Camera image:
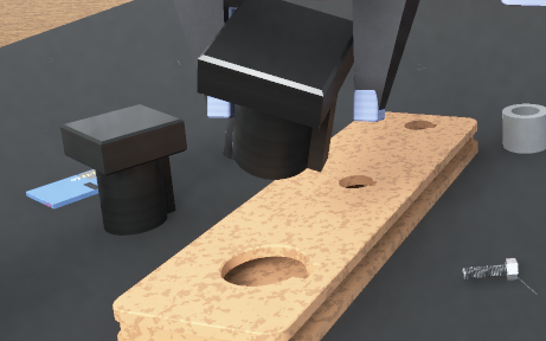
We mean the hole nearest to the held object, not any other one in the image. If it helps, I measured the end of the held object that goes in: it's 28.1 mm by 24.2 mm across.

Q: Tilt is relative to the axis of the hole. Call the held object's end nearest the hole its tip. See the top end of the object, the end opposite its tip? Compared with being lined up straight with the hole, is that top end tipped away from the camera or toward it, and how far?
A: Toward the camera, 26 degrees.
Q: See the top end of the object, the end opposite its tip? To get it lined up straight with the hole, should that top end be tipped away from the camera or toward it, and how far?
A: Away from the camera, 26 degrees.
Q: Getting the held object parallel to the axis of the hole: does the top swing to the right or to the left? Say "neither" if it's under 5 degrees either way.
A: Left
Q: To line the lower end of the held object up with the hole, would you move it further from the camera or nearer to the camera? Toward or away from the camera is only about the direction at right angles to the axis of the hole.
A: Further
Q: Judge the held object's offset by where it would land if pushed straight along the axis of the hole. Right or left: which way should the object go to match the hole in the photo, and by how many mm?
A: Left, 6.3 mm
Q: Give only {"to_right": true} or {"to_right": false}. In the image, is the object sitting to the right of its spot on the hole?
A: {"to_right": true}
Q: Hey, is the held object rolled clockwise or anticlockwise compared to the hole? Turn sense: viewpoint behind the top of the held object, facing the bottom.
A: Anticlockwise
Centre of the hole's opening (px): (263, 264)
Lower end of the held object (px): (273, 150)
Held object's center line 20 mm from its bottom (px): (278, 100)
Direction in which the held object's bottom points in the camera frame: [-0.21, 0.77, 0.60]
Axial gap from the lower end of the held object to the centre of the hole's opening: 43.3 mm
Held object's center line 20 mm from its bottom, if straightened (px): (267, 86)
